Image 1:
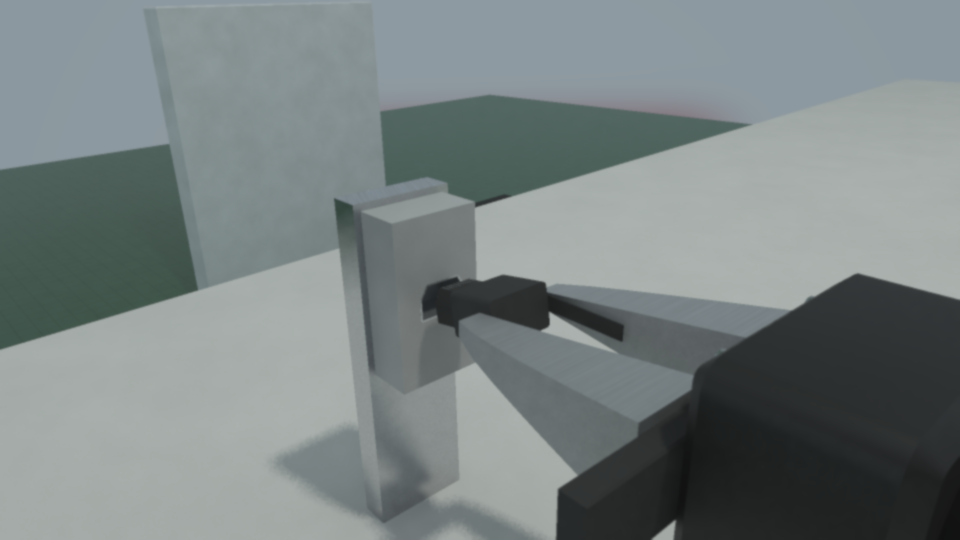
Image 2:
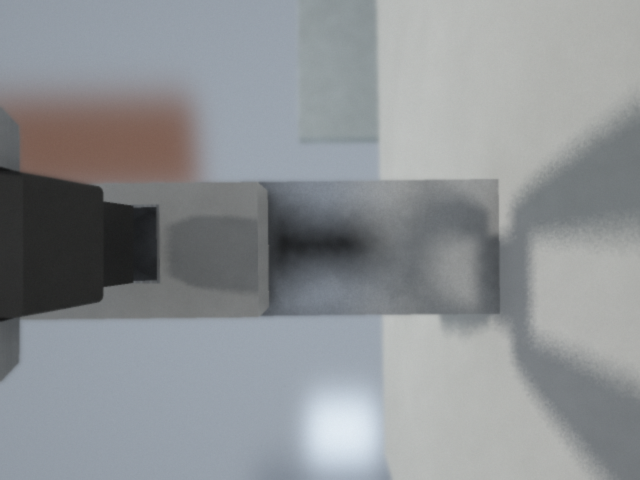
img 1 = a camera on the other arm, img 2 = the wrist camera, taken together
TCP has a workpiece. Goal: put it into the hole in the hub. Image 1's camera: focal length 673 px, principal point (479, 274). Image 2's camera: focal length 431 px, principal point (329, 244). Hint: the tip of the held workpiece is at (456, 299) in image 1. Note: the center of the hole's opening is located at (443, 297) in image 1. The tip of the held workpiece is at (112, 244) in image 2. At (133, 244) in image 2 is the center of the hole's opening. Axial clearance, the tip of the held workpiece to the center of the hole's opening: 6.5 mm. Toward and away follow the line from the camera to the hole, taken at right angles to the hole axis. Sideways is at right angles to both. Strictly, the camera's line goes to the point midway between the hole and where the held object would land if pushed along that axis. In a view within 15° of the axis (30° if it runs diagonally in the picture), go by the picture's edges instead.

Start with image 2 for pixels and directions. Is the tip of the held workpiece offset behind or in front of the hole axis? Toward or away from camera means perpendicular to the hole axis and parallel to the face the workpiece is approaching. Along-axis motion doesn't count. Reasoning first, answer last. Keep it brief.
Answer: Image 2: tip at (112, 244), hole at (133, 244)
Image 1: tip at (456, 299), hole at (443, 297)
Let g be the gap along the axis, d the offset away from image 2's camera, and s the offset downward in image 2
s ≈ 0.0 mm
In image 2 it looks 4.0 mm out along the axis: 0.41 g + 0.91 d = 4.0
In image 1 it looks 3.8 mm out along the axis: 0.68 g - 0.43 d - 0.59 s = 3.8
Solving: g = 6.5 mm, d = 1.5 mm
=> Behind

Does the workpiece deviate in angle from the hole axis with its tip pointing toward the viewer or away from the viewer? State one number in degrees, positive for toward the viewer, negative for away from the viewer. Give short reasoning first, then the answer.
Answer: If it were straight, the workpiece would be seen about 27° from end-on
It's seen about 36° from end-on
Its back end leans 36 - 27 = 9° away from the viewer, so its tip points toward the viewer
=> +9

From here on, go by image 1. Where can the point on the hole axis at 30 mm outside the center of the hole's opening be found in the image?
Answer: (509, 329)

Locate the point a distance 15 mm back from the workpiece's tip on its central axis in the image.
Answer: (488, 306)

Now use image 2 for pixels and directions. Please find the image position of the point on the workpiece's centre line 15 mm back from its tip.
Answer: (56, 244)

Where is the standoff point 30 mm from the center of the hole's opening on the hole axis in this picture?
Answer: (45, 244)

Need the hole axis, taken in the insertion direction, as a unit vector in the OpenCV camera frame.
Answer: [0.00, 0.00, 1.00]

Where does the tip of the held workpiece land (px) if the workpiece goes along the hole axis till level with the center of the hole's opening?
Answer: (126, 244)

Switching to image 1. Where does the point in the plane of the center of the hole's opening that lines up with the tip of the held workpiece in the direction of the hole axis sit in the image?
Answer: (443, 292)

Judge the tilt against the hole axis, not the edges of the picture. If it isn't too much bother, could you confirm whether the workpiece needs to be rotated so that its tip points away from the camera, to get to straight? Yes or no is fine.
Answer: No

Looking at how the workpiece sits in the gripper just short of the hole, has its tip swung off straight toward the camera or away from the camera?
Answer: Its tip has swung 6° away from the camera.

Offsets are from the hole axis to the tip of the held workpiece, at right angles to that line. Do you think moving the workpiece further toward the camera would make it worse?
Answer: Yes

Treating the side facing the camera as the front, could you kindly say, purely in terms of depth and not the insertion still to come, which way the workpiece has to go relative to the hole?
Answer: Toward the back
